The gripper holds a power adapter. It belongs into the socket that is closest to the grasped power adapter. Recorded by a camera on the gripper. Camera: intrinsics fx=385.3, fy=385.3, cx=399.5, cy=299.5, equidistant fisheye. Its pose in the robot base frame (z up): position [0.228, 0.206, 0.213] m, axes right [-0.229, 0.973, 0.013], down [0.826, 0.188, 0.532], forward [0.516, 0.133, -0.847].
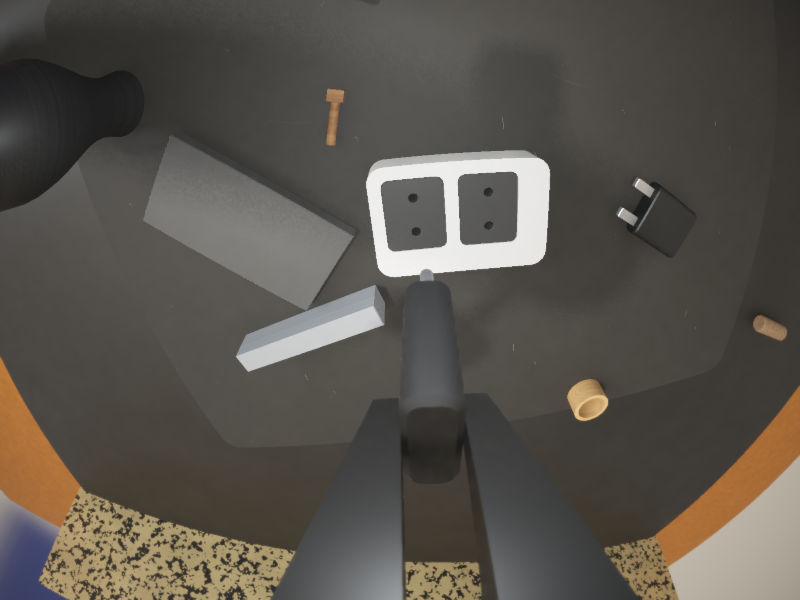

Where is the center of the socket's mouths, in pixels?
(414, 215)

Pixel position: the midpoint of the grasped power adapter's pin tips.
(427, 298)

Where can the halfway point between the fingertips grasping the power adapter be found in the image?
(430, 402)

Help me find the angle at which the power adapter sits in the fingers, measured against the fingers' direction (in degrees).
2.8

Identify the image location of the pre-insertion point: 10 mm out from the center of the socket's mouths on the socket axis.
(415, 222)

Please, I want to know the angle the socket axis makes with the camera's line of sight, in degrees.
19.8

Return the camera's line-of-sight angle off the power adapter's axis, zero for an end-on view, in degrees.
32.1

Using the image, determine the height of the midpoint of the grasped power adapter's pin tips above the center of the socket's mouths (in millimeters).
80.2

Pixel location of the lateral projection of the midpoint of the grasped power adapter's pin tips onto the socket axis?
(425, 295)

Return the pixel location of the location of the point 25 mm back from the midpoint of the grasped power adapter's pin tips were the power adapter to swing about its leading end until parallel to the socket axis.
(433, 344)

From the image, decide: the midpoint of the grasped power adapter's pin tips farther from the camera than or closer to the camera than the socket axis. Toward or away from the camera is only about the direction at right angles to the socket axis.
farther

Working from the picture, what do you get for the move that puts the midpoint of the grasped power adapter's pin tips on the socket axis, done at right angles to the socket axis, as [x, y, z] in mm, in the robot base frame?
[-1.2, -0.7, 0.0]

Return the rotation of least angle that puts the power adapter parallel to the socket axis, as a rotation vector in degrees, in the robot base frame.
[-3, -1, 0]

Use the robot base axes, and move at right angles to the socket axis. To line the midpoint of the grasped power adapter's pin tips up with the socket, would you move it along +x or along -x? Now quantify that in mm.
1.2 mm -x

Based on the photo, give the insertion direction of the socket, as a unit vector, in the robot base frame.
[0.00, 0.00, -1.00]

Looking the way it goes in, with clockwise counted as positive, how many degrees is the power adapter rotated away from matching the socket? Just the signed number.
+2.7

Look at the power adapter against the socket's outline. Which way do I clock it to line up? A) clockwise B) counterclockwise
B

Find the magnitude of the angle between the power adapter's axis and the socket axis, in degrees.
2.8

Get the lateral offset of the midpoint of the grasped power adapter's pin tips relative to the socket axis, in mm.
1.4
